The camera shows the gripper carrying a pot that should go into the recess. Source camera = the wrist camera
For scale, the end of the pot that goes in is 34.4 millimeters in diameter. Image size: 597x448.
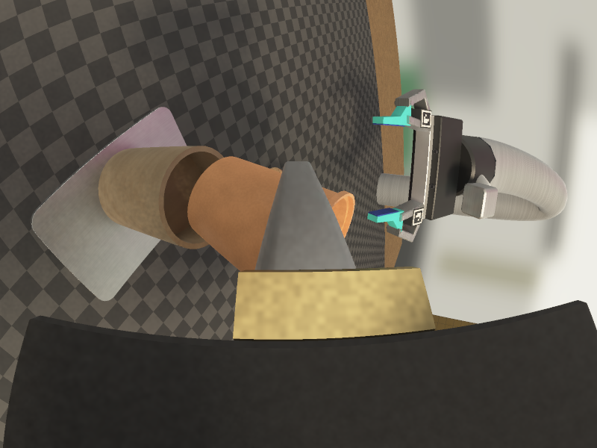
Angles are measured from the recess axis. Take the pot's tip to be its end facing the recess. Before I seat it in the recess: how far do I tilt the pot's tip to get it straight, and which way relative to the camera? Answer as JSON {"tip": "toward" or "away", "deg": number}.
{"tip": "away", "deg": 6}

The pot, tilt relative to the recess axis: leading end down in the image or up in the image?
Up

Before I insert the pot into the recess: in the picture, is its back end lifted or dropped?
Dropped

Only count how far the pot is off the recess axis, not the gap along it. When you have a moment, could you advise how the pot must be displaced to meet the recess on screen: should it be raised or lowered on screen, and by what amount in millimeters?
Lowered, 2 mm

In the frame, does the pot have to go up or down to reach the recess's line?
It has to go down in the frame.

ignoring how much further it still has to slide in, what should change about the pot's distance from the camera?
make it closer

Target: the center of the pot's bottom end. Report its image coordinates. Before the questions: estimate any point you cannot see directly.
(220, 196)

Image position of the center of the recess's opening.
(200, 198)

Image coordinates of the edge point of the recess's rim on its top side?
(208, 152)

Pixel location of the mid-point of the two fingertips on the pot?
(295, 220)

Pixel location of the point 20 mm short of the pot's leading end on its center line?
(257, 218)

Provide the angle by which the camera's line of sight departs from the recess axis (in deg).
43 degrees

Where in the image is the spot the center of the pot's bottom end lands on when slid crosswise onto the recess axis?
(214, 200)

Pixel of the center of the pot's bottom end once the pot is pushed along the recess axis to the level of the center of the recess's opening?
(206, 194)
